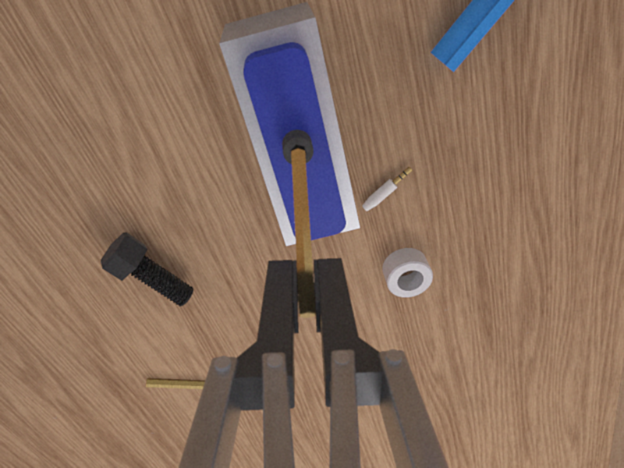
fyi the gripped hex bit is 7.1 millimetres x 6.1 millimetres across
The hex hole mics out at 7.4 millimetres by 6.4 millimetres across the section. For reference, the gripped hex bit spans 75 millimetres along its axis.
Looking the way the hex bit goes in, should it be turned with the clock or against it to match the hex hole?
Against it

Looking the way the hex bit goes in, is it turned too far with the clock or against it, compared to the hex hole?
With it

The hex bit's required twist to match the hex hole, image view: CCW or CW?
CCW

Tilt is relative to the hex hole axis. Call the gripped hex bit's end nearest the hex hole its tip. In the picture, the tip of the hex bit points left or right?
right

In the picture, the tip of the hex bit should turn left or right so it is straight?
left

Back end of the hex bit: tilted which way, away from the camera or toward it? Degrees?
Away from the camera, 28°

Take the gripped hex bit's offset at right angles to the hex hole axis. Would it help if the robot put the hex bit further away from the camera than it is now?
Yes
